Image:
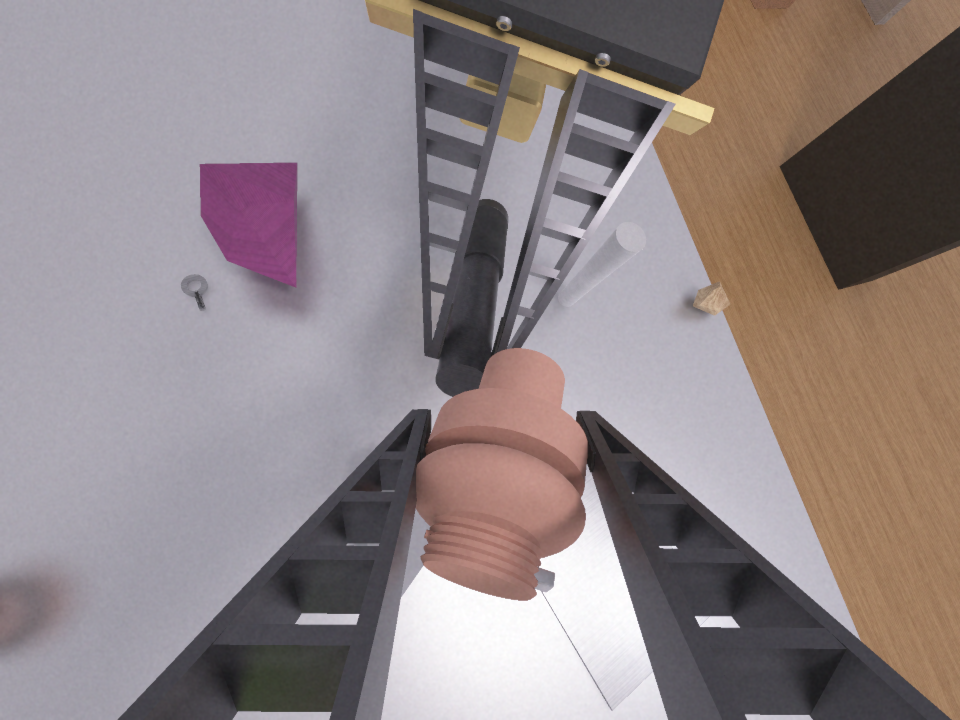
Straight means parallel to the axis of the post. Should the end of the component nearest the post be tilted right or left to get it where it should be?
left

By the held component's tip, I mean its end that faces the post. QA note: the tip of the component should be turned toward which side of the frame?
Left

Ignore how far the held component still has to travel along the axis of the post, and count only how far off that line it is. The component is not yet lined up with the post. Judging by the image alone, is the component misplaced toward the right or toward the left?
Toward the right

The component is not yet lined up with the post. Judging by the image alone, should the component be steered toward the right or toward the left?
Toward the left

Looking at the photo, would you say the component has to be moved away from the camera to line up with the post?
Yes

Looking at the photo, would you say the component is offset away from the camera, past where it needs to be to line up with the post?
No
